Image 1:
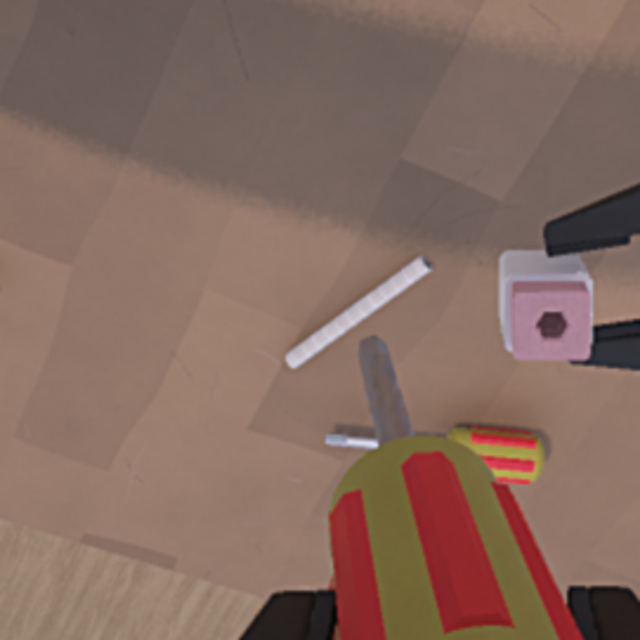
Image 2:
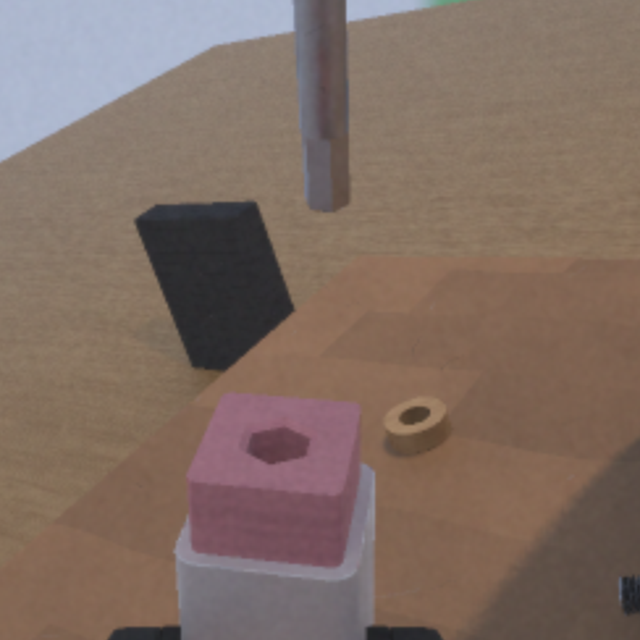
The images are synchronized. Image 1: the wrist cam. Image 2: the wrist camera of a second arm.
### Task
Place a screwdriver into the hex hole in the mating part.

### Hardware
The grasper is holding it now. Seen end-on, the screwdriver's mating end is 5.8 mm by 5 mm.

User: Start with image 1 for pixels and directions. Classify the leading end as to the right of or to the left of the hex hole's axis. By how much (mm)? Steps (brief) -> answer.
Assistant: Leading end at (371, 348), hex hole at (552, 326)
Gap along the axis ≈ 10.5 mm
Pushed straight in, it lands at (375, 329)
Its miss has a component of 176.4 px left
Scale that way ≈ 5.0 px/mm
Offset = 176.4 / 5.0 = 35.3 mm
Answer: left, 35.3 mm
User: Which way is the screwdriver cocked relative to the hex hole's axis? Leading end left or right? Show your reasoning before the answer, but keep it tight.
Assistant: Leading end at (371, 348)
50 mm back along its center line: (405, 473)
If it were straight, that would be at (344, 475)
The difference has a component of 60.3 px right
At about 7.18 px/mm, that's 60.3 / 7.18 = 8.4 mm
Its rear end leans asin(8.4 / 50) = 10° that way, so its leading end points left
Answer: left
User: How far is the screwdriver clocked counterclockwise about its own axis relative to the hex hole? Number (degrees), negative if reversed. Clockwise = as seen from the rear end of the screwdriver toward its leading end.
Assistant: 20
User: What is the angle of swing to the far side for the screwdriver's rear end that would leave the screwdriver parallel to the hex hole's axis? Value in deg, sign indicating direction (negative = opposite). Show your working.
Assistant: If it were straight, the screwdriver would be seen about 21° from end-on
It's seen about 21° from end-on
Its rear end leans 21 - 21 = 0°
Answer: 0
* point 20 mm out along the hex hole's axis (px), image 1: (563, 363)
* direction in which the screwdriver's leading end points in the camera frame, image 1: [-0.19, -0.23, 0.96]
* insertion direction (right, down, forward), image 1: [-0.02, -0.23, 0.97]
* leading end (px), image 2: (327, 202)
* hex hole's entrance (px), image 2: (278, 439)
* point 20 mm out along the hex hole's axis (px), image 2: (273, 247)
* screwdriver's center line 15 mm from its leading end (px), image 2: (323, 89)
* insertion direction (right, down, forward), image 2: [0.02, 0.92, 0.38]
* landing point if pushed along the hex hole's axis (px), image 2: (327, 281)
